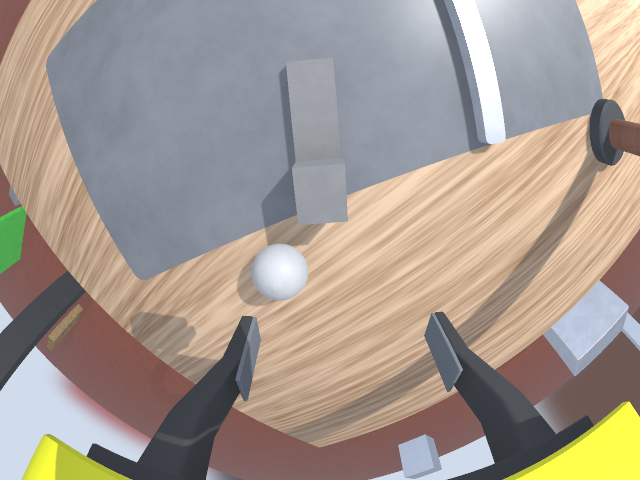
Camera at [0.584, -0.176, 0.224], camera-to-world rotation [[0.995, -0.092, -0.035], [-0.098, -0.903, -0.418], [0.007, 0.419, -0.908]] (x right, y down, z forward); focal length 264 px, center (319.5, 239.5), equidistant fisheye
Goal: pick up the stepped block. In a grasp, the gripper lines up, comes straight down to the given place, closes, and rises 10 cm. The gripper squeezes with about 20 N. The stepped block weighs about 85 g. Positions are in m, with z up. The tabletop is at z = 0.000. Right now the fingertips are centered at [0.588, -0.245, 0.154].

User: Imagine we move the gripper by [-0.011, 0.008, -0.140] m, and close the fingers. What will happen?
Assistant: It's held firmly, and lifts cleanly.

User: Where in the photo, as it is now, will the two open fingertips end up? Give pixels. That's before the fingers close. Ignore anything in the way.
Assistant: [277, 201] and [354, 200]

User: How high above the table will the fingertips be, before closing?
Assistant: 0.013 m
